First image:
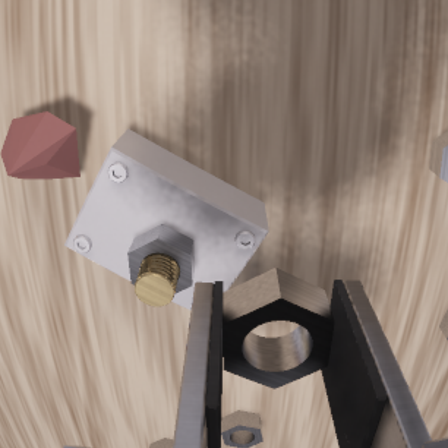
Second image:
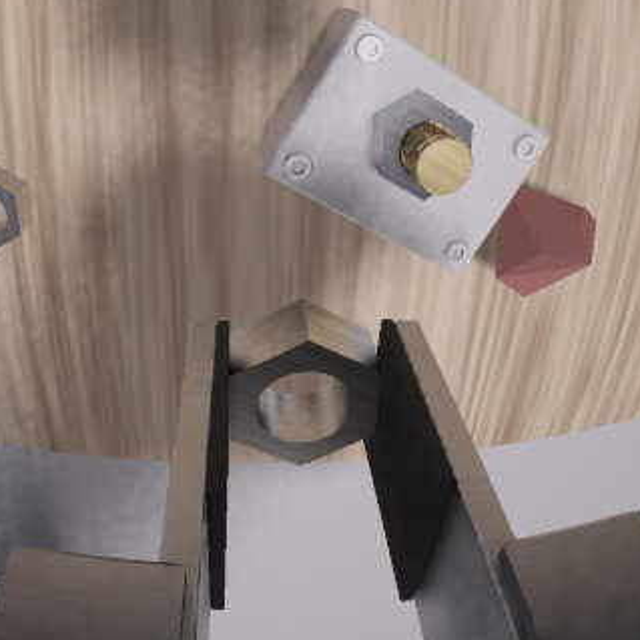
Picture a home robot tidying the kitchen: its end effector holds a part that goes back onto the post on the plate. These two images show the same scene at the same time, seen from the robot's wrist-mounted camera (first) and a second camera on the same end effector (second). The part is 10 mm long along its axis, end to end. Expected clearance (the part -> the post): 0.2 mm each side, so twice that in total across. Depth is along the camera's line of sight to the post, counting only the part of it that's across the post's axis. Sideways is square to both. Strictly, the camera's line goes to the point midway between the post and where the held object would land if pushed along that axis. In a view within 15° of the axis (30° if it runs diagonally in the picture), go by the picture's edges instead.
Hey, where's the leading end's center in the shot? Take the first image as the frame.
(273, 313)

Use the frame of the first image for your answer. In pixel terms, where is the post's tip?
(154, 291)

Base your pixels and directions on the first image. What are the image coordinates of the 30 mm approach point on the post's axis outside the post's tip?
(134, 364)

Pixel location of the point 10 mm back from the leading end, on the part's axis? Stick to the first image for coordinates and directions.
(277, 346)

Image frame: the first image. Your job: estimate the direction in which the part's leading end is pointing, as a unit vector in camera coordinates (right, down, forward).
[0.00, -0.21, 0.98]

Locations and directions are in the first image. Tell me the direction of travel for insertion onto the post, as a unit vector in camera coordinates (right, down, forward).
[0.00, -0.23, 0.97]

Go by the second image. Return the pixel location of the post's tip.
(445, 167)

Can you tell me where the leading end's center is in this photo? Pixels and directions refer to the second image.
(298, 362)

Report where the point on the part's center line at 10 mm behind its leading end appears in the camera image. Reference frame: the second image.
(304, 407)

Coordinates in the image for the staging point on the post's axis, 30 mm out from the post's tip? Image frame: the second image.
(508, 230)

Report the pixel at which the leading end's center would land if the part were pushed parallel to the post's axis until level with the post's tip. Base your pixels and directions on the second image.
(284, 260)

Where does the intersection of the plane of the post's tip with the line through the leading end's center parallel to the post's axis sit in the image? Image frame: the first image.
(263, 236)

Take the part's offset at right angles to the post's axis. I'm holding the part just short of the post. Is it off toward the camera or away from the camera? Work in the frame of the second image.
It's off away from the camera.

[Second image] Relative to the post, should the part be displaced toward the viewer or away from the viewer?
Toward the viewer

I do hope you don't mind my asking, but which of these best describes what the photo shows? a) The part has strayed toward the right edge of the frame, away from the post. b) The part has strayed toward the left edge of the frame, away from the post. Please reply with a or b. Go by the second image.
b

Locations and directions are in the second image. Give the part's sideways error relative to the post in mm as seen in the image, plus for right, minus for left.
-35.0 mm

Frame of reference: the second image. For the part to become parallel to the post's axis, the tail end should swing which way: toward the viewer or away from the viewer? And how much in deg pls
1° toward
